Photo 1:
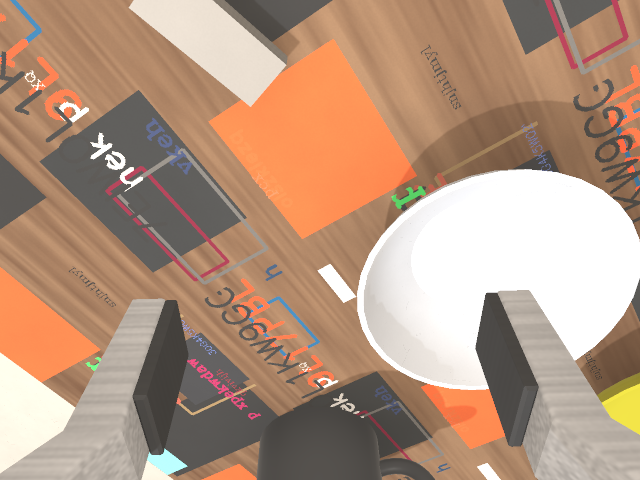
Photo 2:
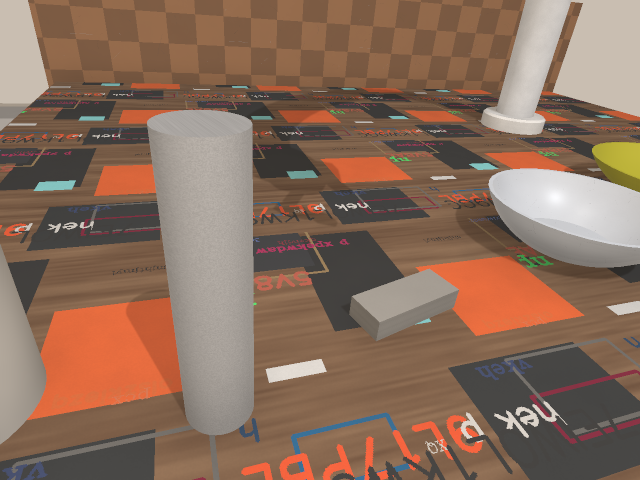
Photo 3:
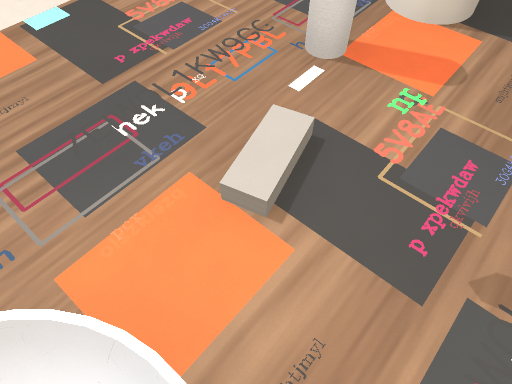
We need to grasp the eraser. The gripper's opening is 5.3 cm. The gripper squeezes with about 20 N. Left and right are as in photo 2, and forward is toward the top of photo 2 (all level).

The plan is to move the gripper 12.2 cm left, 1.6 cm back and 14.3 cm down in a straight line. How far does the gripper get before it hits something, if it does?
All the way
